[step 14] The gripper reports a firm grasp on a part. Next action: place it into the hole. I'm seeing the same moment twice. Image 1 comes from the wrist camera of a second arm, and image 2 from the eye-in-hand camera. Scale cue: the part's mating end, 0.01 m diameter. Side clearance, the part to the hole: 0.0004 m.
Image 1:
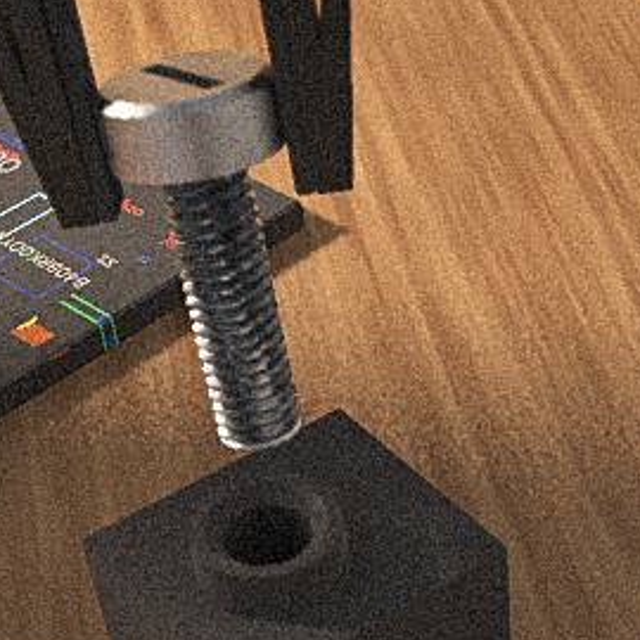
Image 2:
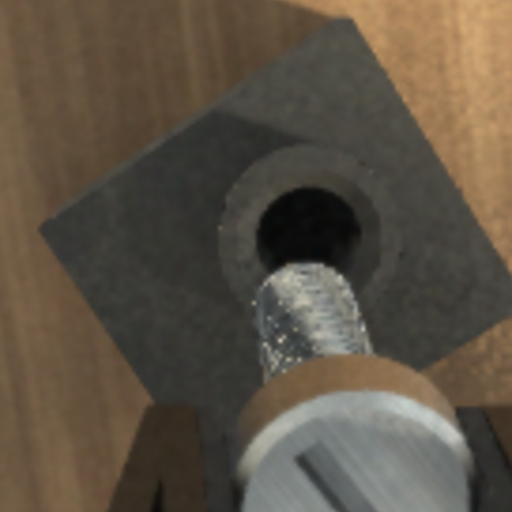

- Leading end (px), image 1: [261, 431]
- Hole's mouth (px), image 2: [309, 241]
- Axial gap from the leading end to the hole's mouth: 9.4 mm
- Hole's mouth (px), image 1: [265, 522]
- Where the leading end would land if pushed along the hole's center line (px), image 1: [271, 492]
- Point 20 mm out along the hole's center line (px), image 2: [316, 269]

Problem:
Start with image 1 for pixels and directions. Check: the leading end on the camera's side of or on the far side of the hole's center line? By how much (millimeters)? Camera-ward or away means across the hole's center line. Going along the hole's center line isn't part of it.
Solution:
5.1 mm to the far side
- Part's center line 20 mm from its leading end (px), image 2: [325, 394]

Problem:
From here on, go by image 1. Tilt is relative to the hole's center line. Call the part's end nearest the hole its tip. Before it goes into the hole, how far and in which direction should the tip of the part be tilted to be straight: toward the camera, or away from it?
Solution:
13° away from the camera

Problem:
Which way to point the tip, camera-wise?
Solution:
Away from the camera.
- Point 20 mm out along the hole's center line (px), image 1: [242, 388]
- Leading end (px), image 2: [303, 308]
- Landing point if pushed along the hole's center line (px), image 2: [300, 293]

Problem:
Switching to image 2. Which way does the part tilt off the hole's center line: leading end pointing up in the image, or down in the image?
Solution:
Up

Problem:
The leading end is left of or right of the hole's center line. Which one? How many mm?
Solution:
0.7 mm left
